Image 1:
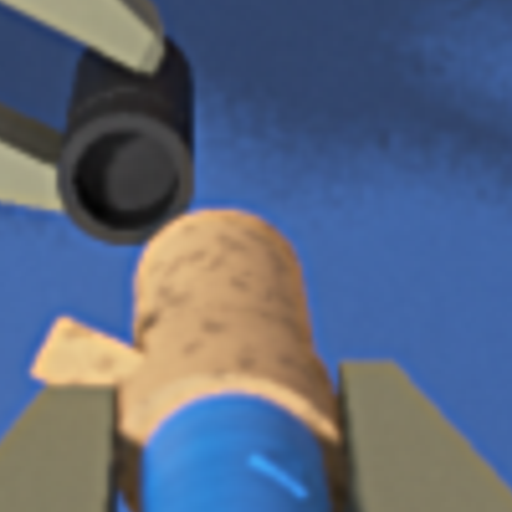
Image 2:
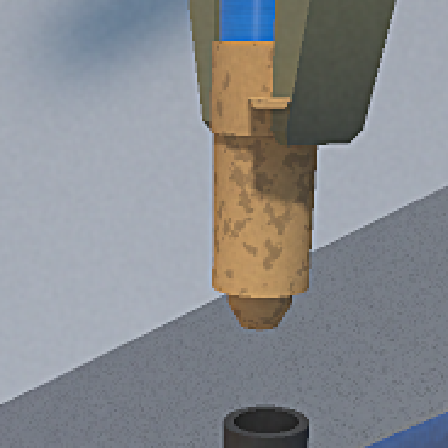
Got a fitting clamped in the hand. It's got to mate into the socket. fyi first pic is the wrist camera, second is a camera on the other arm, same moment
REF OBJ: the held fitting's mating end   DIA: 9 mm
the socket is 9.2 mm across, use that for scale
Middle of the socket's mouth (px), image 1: (125, 181)
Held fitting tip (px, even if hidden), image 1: (217, 260)
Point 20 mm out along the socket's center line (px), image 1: (118, 268)
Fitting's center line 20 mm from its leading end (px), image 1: (224, 371)
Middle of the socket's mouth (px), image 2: (266, 421)
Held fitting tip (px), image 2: (259, 325)
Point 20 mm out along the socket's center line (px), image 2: (269, 275)
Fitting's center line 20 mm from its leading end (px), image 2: (264, 172)
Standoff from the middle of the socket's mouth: 11.3 mm
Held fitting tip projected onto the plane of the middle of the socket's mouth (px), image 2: (257, 400)
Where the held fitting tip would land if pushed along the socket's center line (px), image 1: (215, 212)

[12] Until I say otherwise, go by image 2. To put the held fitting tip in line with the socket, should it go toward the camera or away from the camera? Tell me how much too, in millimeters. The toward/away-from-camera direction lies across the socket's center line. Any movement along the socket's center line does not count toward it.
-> Toward, 8.2 mm

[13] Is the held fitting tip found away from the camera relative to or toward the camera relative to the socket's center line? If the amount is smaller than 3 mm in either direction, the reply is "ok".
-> Away

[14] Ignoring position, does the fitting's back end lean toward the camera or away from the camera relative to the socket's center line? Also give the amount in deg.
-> Away, 1°

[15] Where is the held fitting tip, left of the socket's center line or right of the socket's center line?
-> Left

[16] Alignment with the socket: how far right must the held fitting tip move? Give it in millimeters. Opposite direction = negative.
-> 1.3
